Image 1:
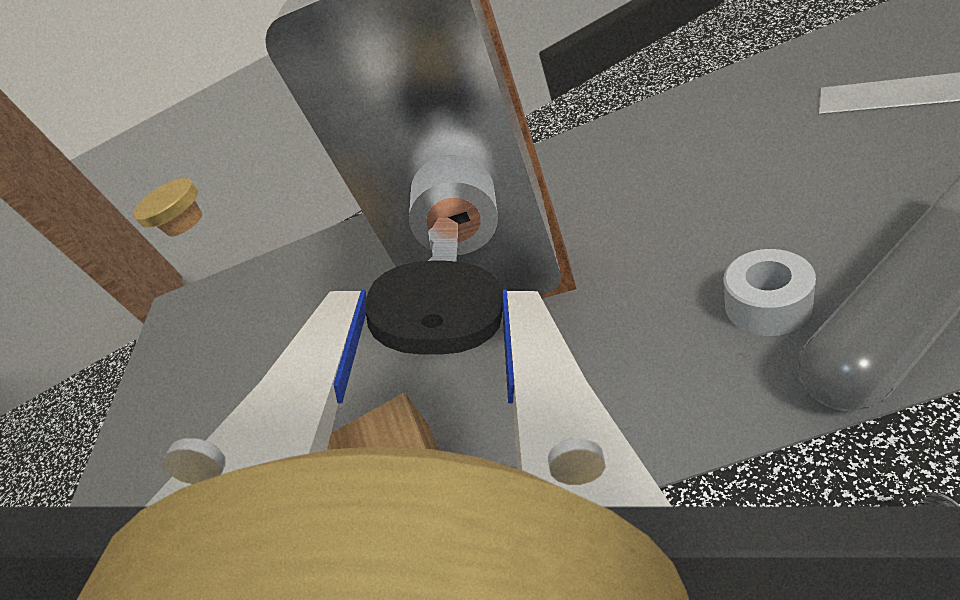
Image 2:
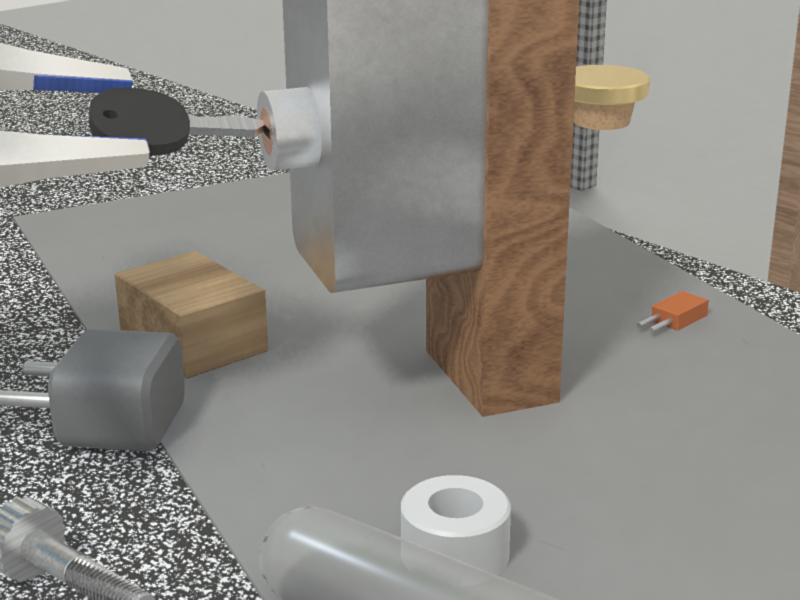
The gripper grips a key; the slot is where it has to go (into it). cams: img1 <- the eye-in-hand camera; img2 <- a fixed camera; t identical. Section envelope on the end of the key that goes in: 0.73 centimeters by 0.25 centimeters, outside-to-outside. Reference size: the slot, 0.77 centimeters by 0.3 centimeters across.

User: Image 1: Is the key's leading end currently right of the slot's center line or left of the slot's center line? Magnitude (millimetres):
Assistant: left, 2.5 mm
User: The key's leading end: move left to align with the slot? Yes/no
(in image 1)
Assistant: no
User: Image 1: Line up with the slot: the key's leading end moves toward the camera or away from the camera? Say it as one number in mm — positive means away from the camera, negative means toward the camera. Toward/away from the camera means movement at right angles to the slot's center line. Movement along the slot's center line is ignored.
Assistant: -0.1
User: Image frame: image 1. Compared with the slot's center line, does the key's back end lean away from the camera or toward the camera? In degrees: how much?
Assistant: toward, 8°
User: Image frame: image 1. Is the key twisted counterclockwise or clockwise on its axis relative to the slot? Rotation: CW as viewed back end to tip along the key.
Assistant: clockwise
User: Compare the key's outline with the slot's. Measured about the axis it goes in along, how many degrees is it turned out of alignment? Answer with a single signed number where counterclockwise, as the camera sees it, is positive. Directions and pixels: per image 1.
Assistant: -20 degrees
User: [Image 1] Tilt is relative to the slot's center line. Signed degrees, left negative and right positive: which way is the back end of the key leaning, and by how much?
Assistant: -3°
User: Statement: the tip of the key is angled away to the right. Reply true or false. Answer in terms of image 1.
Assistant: true
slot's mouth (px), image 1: (453, 220)
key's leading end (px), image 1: (443, 222)
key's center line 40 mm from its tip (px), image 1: (433, 322)
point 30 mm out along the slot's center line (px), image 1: (456, 306)
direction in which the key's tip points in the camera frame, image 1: [0.00, -0.58, 0.81]
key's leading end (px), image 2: (263, 126)
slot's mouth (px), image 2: (266, 131)
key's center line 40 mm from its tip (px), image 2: (116, 120)
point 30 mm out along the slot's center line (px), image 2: (157, 143)
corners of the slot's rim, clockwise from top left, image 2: (262, 122), (270, 129), (270, 140), (263, 132)
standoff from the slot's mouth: 0.4 mm
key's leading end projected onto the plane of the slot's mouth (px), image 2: (264, 126)
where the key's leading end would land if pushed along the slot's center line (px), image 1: (443, 221)
